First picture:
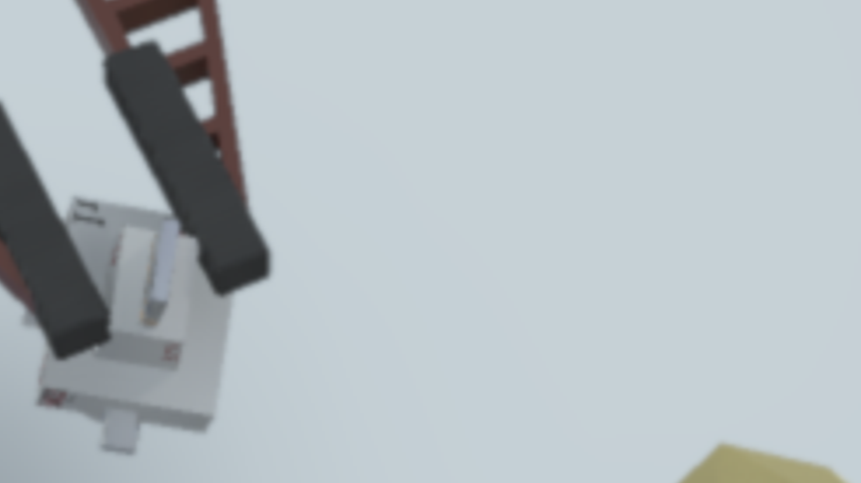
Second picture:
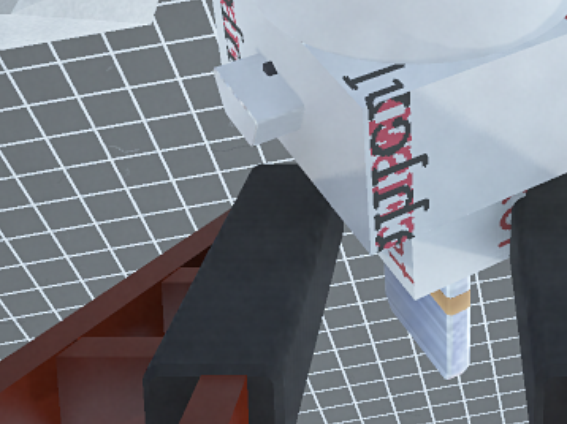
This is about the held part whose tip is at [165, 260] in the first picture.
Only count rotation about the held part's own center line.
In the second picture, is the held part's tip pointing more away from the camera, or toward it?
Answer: Away
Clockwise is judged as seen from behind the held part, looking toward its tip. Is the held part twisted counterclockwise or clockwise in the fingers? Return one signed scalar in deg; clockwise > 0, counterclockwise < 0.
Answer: -32
